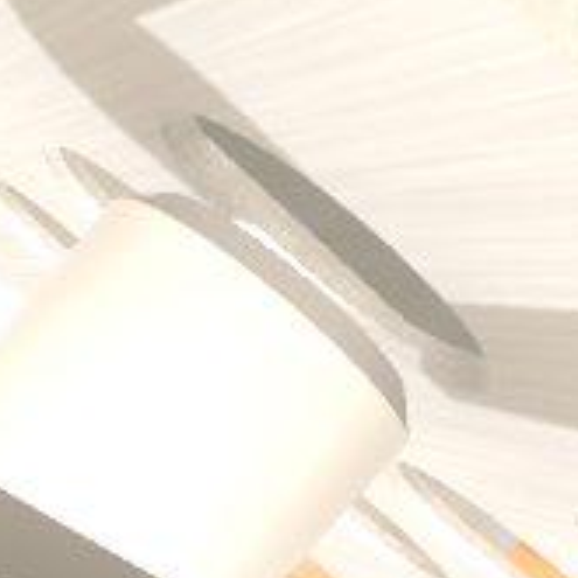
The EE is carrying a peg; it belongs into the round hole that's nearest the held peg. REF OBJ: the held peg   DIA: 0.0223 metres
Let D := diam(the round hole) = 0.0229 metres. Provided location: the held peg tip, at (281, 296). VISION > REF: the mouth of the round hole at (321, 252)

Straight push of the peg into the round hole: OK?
Yes. It's lined up and straight, so guide it straight in.
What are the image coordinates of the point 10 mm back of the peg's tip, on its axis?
(164, 429)
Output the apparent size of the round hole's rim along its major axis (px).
394
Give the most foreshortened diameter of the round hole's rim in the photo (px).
84
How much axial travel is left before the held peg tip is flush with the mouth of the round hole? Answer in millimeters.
3.3 mm
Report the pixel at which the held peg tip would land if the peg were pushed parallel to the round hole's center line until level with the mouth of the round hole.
(320, 251)
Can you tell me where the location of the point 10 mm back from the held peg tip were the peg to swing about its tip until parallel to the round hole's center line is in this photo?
(164, 429)
